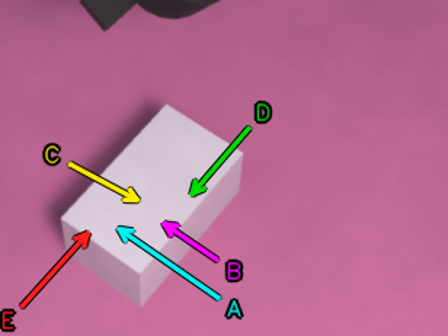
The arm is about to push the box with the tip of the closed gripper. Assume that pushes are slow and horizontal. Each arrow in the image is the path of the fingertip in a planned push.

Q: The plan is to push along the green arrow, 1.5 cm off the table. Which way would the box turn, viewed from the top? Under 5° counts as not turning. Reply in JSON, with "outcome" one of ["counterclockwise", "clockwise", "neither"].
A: {"outcome": "clockwise"}
